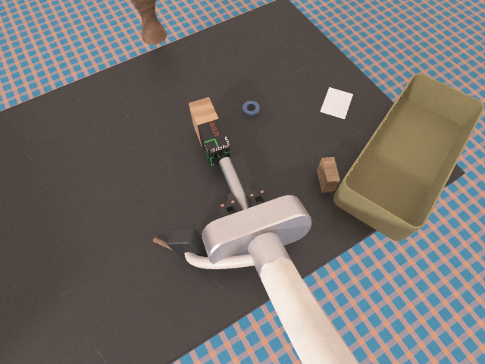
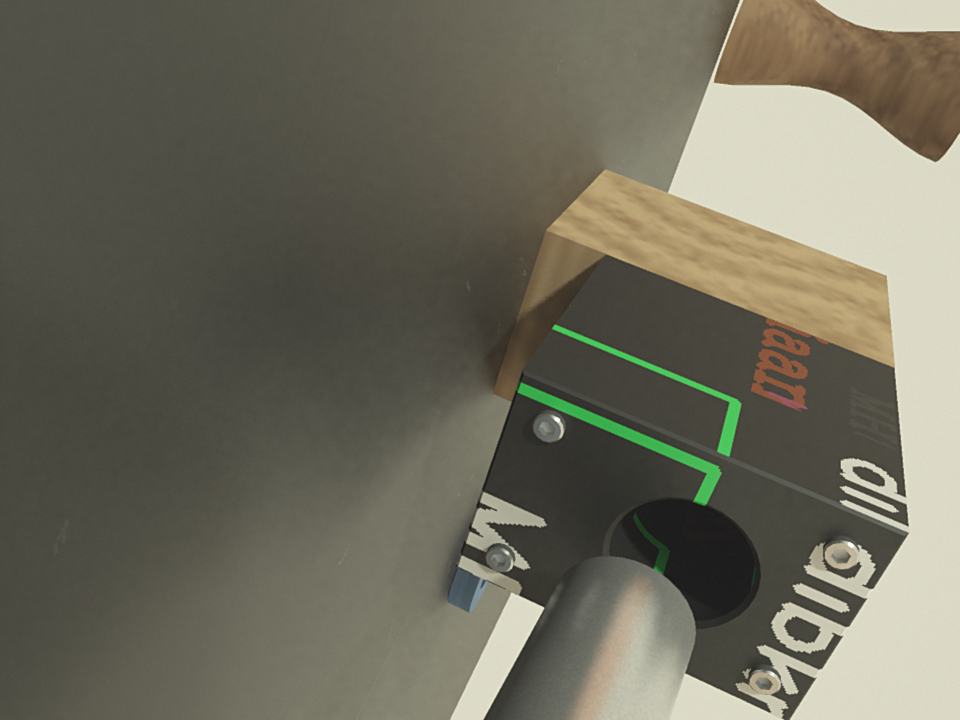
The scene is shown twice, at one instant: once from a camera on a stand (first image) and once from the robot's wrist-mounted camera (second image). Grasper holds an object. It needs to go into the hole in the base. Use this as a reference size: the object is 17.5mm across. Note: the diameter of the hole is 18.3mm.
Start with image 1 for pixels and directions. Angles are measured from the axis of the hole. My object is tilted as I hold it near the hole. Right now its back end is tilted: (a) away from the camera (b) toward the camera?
a
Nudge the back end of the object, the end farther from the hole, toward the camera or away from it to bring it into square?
Toward the camera
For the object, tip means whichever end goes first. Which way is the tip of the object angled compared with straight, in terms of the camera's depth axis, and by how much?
Toward the camera, 3°
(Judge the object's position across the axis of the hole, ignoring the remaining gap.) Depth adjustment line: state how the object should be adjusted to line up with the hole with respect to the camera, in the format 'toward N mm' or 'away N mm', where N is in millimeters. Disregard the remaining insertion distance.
toward 4.7 mm
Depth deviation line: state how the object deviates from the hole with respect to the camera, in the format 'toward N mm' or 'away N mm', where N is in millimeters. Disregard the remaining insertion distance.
away 4.7 mm
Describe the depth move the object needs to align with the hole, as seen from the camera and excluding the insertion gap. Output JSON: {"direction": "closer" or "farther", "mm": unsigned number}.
{"direction": "closer", "mm": 4.7}
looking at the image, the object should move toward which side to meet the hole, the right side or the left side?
the left side
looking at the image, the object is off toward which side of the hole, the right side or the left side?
the right side
